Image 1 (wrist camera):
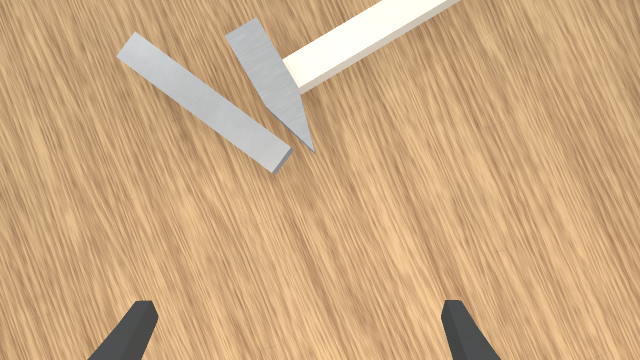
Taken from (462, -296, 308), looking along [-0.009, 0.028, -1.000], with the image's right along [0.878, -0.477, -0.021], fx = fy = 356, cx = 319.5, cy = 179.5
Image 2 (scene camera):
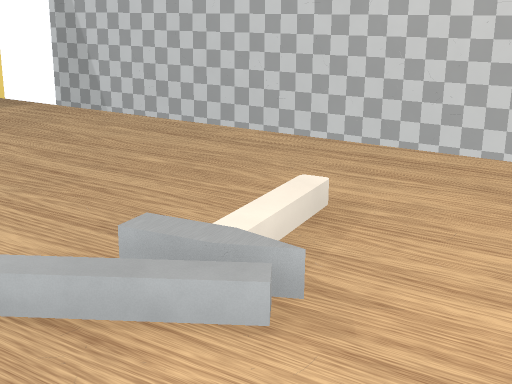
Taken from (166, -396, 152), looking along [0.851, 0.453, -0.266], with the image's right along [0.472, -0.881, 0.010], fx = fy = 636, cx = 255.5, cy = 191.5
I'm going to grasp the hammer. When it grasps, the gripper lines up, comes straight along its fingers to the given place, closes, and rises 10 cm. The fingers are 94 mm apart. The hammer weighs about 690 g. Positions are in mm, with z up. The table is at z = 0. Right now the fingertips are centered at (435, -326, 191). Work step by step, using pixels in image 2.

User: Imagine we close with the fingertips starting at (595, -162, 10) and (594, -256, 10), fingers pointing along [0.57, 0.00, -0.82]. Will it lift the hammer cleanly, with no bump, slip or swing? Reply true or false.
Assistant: Open fingertips: (249, 200) and (362, 218)
Their height above the table: 10 mm
Way in: clear.
The fingers overlap it by 18 mm from their tips.
Width at the pads: 27 mm
Once gripped, the pads press on it head-on.
Weight: about 690 g
Center of mass: (205, 249)
That's more twist than the pads can resist.
Answer: false
